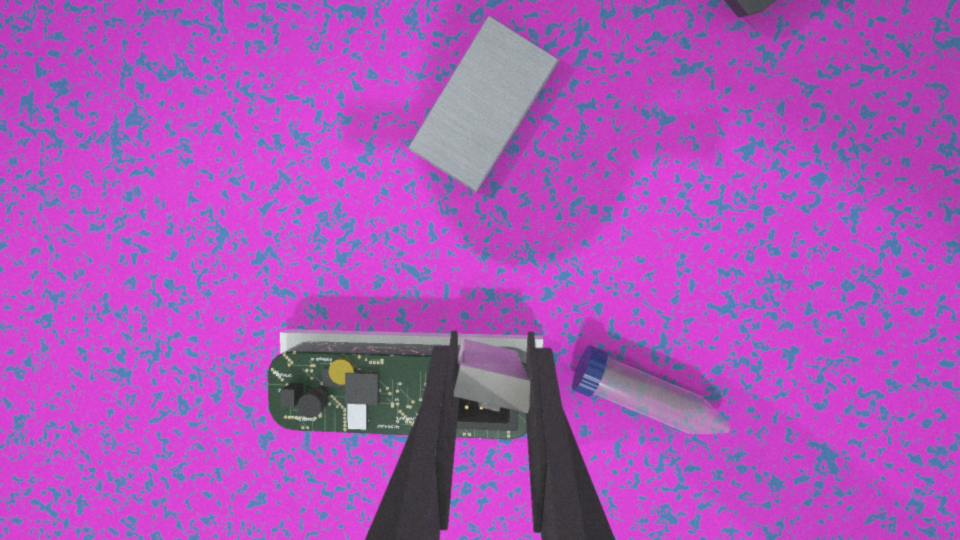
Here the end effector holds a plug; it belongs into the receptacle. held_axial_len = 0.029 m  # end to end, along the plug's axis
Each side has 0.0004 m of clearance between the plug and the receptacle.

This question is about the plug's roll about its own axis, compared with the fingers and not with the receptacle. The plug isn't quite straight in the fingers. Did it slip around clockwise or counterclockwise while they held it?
It slipped around clockwise, 13 degrees.
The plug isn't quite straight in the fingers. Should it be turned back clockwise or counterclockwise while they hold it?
It should be turned back counterclockwise, 13 degrees.
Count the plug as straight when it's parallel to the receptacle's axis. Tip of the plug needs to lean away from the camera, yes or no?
No
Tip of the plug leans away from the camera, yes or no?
Yes
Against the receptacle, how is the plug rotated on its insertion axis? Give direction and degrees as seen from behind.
Clockwise 13°
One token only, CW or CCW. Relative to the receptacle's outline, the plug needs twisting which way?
CCW
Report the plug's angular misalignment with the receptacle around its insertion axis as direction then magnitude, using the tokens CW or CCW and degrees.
CW 13
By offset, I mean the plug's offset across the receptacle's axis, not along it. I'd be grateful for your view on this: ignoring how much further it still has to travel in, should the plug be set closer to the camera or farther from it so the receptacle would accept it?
farther
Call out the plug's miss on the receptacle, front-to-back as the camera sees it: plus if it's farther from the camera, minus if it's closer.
-16 mm
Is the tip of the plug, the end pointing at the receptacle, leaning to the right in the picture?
No
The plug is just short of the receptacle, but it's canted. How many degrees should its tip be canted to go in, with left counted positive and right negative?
-7°
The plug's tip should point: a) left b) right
b
